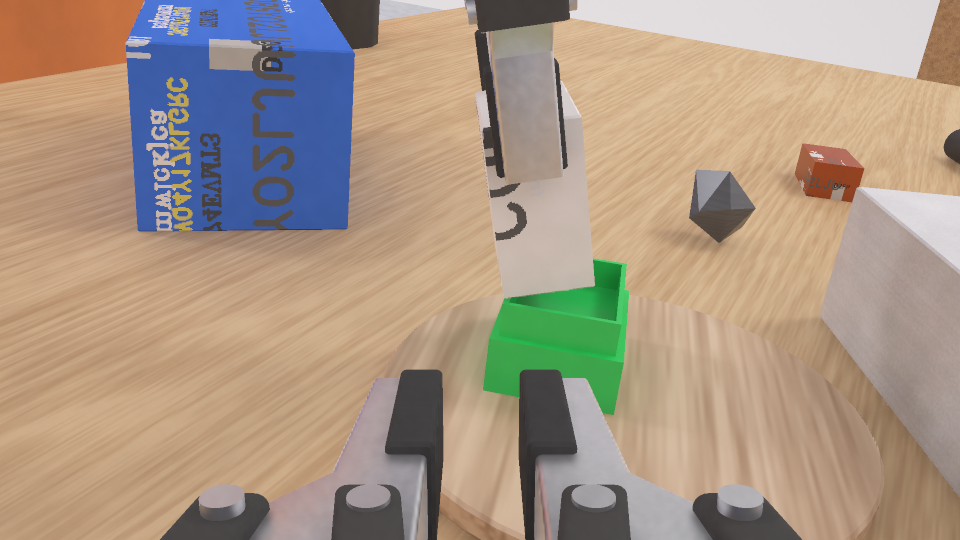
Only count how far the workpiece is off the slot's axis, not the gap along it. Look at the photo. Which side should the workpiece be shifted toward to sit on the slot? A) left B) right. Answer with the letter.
B
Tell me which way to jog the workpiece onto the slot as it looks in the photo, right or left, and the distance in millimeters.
Right, 7.1 millimeters
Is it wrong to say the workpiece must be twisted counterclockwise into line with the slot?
Yes
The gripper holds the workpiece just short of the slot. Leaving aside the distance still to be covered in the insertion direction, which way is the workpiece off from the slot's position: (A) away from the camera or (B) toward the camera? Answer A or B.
A
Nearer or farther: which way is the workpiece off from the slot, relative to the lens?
Farther
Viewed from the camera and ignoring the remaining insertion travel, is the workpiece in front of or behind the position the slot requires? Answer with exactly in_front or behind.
behind
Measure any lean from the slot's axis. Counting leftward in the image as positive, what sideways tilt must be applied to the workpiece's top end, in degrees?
-12°
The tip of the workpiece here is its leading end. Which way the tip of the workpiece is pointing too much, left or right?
It points too much to the right.
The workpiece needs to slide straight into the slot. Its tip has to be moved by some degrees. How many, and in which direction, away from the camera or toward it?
4 degrees, toward the camera.
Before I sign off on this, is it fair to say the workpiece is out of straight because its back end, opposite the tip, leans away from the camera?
No
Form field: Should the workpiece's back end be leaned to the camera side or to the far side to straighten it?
The back end should be leaned 4° to the far side.
